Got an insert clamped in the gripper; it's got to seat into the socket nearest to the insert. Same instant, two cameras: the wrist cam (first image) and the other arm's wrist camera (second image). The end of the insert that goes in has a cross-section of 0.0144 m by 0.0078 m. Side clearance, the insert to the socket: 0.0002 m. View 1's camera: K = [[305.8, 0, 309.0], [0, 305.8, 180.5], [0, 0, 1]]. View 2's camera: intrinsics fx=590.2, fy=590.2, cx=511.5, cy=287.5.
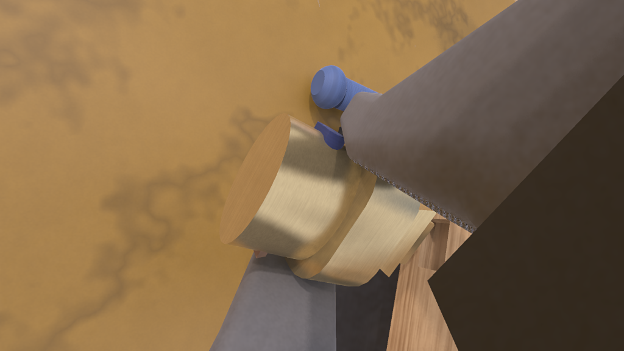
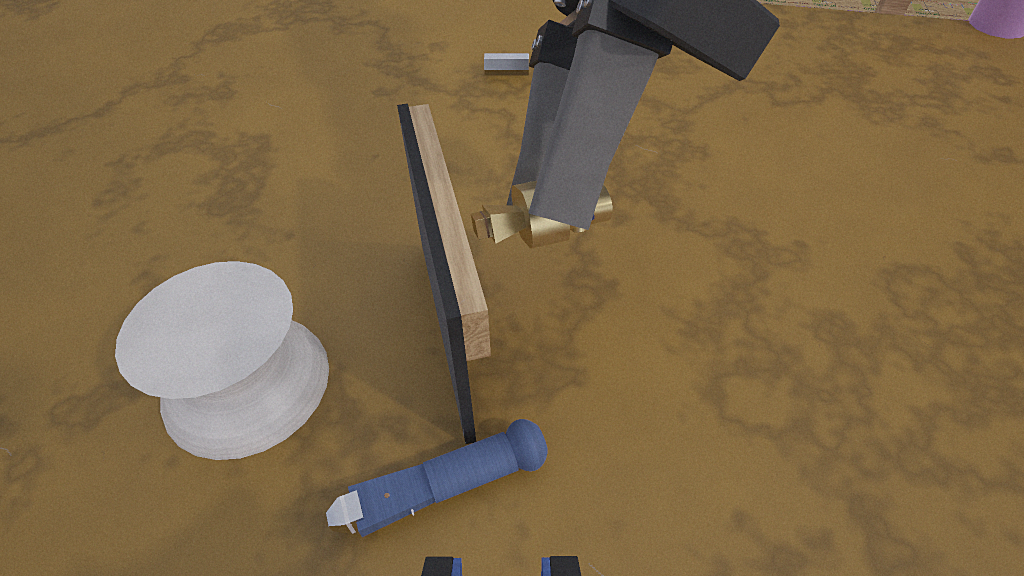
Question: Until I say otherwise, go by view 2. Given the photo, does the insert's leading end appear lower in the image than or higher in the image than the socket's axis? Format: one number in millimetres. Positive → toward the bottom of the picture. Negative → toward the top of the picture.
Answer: +2.3
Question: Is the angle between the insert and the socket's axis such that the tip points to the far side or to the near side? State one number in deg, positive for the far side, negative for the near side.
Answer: +1
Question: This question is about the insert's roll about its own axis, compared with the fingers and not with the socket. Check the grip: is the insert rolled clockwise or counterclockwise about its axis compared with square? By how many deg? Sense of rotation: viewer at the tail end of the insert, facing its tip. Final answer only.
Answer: counterclockwise, 6°
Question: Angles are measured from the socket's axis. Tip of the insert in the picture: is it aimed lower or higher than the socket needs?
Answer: lower
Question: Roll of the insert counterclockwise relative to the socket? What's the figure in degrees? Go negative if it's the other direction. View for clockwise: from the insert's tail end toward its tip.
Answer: -32
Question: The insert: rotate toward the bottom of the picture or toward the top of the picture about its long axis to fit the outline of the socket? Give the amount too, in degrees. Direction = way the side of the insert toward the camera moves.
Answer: down, 32°
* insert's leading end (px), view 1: (411, 236)
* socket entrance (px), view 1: (433, 243)
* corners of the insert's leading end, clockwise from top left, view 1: (416, 210), (434, 225), (405, 263), (390, 247)
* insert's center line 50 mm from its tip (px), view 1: (261, 183)
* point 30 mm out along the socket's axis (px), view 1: (360, 217)
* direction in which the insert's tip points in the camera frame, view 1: [0.78, 0.31, 0.55]
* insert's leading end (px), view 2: (474, 226)
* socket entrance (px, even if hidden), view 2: (457, 223)
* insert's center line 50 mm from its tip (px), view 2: (594, 200)
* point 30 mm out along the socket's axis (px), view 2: (531, 210)
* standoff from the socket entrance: 6.6 mm
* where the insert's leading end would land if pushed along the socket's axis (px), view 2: (458, 229)
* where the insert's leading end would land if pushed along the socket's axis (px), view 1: (425, 241)
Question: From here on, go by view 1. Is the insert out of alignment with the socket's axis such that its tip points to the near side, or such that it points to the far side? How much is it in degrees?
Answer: far side, 2°
